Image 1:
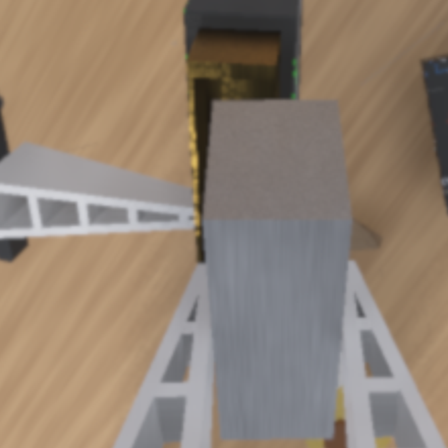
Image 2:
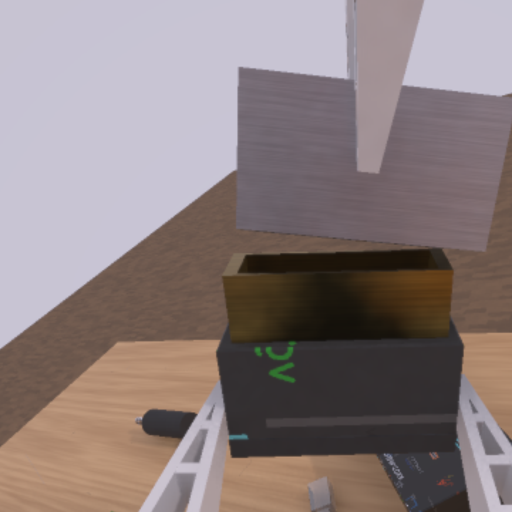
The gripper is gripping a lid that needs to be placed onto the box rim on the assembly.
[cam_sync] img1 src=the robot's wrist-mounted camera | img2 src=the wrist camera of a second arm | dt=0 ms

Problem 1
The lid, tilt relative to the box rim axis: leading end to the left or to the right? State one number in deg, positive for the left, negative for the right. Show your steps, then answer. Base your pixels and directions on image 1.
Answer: Leading end at (275, 220)
30 mm back along its center line: (277, 333)
If it were straight, that would be at (264, 318)
The difference has a component of 15.2 px to the right
At about 5.72 px/mm, that's 15.2 / 5.72 = 2.7 mm
Its tail end leans asin(2.7 / 30) = 5° that way, so its leading end points to the left
=> 5
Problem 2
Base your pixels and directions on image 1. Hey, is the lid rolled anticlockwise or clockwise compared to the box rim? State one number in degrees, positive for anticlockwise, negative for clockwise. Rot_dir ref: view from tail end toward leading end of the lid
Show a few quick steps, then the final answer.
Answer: Across its leading end, its midline runs from (220, 220) to (330, 220)
Matched to the box rim, that would run from (220, 220) to (329, 220)
So it's rolled about 1° anticlockwise
=> 1
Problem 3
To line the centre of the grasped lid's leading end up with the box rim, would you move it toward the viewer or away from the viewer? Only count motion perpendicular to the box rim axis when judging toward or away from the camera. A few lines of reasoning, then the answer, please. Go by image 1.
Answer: Image 1: leading end at (275, 220), box rim at (233, 183)
Image 2: leading end at (360, 232), box rim at (337, 261)
Let g be the gap along the axis, d the offset away from image 1's camera, and s the offset to the right in image 1
s ≈ 9.7 mm
In image 1 it looks 5.7 mm out along the axis: 0.54 g + 0.84 d - 0.05 s = 5.7
In image 2 it looks 6.9 mm out along the axis: 0.95 g - 0.04 d + 0.3 s = 6.9
Solving: g = 4.4 mm, d = 4.5 mm
=> toward
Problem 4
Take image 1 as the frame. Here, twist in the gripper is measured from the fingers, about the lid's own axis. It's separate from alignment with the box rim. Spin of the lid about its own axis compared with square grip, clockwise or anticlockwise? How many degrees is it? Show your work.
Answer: Across its leading end, its midline runs from (220, 220) to (330, 220)
Square in the fingers, that would run from (220, 221) to (330, 219)
So it's rolled about 1° clockwise
=> clockwise, 1°
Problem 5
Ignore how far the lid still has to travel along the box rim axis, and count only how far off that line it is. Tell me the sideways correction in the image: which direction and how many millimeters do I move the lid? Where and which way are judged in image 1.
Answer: Left, 9.7 mm
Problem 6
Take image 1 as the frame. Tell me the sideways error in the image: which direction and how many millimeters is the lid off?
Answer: Right, 9.7 mm
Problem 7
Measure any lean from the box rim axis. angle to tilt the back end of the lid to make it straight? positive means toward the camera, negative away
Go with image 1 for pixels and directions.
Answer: +6°
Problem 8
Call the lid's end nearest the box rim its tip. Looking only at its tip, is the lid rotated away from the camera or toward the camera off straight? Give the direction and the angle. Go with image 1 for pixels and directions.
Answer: Toward the camera, 6°
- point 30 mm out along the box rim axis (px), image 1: (214, 274)
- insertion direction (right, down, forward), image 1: [0.05, -0.58, 0.81]
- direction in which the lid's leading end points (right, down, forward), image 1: [-0.02, -0.67, 0.74]
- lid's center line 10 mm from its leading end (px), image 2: (364, 190)
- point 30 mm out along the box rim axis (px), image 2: (333, 123)
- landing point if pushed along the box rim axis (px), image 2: (360, 249)
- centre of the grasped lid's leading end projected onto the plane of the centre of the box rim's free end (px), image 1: (276, 208)
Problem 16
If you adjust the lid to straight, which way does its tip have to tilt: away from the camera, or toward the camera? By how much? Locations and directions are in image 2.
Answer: Away from the camera, 4 degrees
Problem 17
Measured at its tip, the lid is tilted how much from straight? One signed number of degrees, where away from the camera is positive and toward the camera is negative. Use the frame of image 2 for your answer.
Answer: -4°
